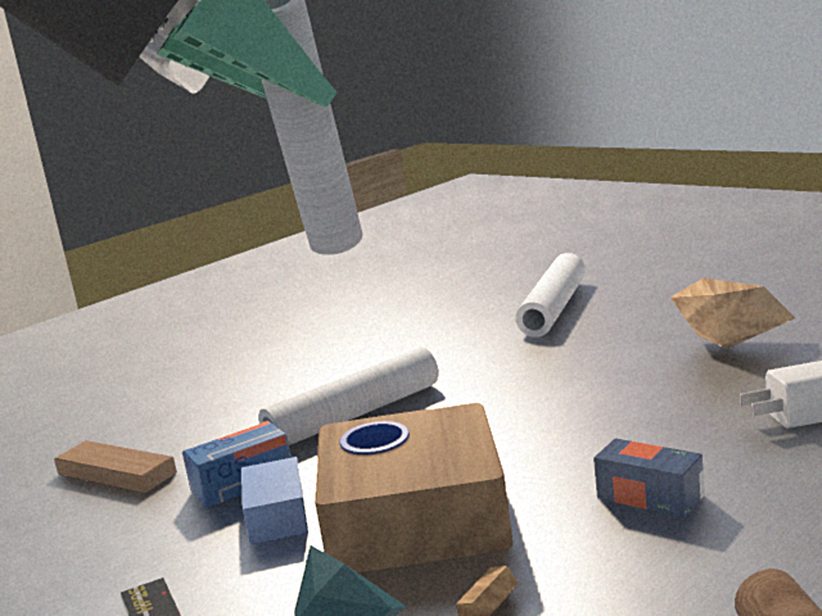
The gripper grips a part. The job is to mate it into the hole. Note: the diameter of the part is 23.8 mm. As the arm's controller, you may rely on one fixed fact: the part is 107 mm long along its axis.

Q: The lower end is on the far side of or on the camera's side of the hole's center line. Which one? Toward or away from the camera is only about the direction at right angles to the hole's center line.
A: far side
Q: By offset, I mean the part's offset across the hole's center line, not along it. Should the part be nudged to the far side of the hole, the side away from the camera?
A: No
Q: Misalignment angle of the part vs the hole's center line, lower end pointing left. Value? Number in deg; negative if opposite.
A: -4.9
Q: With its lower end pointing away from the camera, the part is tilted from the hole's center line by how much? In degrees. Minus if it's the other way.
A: 17.9
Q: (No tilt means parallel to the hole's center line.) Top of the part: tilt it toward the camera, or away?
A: Away
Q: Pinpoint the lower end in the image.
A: (336, 239)
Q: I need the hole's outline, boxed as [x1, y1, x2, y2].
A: [346, 423, 402, 449]
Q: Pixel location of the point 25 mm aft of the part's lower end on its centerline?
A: (322, 190)
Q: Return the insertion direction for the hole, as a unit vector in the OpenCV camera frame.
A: [0.14, 0.94, 0.31]
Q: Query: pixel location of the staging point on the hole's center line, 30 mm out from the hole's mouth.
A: (364, 375)
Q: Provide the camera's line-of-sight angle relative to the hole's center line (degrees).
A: 65.4
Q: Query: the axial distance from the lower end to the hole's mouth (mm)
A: 93
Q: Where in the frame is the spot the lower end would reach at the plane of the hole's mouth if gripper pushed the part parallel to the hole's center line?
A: (367, 432)
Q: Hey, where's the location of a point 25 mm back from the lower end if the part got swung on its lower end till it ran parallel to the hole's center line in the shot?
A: (326, 183)
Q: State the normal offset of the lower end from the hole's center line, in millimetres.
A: 6
